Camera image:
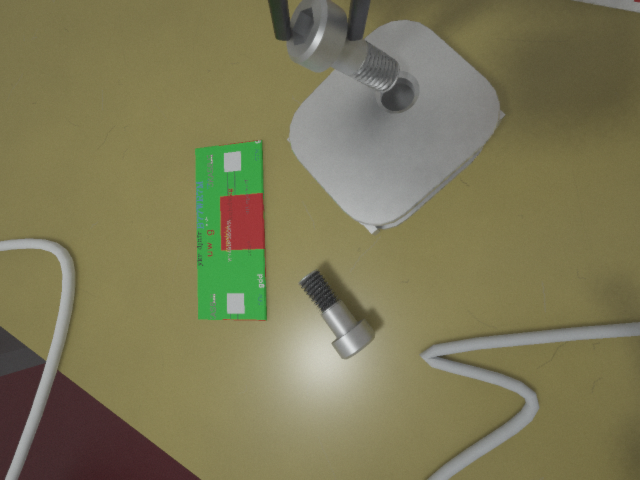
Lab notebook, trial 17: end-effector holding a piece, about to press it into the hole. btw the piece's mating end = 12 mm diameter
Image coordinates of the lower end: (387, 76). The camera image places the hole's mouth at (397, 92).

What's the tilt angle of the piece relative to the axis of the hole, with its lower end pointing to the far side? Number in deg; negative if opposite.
-4
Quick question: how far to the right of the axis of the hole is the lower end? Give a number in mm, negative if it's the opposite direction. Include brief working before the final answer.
Lower end at (387, 76), hole at (397, 92)
Gap along the axis ≈ 6.9 mm
Pushed straight in, it lands at (388, 85)
Its miss has a component of 8.2 px left
Scale that way ≈ 2.71 px/mm
Offset = 8.2 / 2.71 = 3.0 mm
Answer: -3.0
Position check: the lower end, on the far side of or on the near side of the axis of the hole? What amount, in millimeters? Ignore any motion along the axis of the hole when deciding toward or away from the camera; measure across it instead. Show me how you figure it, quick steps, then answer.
Lower end at (387, 76), hole at (397, 92)
Gap along the axis ≈ 6.9 mm
Pushed straight in, it lands at (388, 85)
Its miss has a component of 8.5 px to the far side
Scale that way ≈ 2.54 px/mm
Offset = 8.5 / 2.54 = 3.3 mm
Answer: Far side, 3.3 mm
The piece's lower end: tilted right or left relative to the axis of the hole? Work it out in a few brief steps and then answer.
Lower end at (387, 76)
30 mm back along its center line: (326, 40)
If it were straight, that would be at (379, 21)
The difference has a component of 57.4 px left
At about 3.49 px/mm, that's 57.4 / 3.49 = 16.4 mm
Its back end leans asin(16.4 / 30) = 33° that way, so its lower end points right
Answer: Right
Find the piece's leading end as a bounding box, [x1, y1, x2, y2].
[374, 59, 400, 92]
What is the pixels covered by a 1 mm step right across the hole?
2.7
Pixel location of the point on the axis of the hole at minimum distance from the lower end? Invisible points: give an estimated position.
(396, 83)
